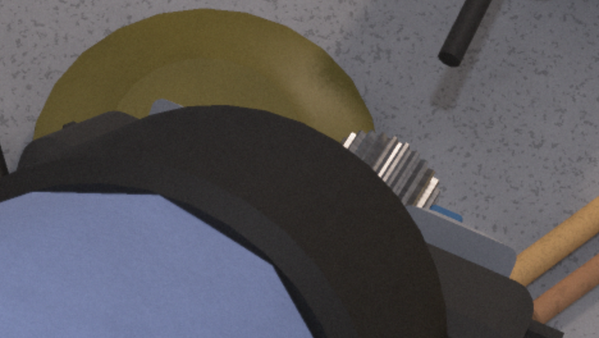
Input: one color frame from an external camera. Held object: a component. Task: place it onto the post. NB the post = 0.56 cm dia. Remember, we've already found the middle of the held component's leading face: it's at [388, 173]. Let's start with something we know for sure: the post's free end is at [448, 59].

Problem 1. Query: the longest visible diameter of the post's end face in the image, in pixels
24 px

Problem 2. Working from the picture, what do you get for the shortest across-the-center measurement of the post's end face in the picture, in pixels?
12 px

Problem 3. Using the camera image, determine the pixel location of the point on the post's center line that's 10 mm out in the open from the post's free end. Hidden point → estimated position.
[432, 93]

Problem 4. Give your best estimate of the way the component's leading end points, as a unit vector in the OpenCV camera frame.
[0.42, -0.72, 0.54]

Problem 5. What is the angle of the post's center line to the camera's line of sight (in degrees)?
60°

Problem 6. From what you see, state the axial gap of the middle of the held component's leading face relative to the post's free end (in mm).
33.3 mm

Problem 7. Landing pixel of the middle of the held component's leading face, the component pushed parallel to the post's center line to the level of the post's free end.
[446, 57]

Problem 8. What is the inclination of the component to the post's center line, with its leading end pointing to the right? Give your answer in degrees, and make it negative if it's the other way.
+5

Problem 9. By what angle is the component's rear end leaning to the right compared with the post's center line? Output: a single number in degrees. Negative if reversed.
-5

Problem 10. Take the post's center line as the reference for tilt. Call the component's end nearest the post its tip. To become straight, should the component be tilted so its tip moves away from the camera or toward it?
It should be tilted so its tip moves toward the camera.

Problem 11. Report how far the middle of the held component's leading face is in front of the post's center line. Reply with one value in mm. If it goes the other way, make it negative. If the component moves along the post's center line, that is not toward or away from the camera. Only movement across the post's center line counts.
+0.1
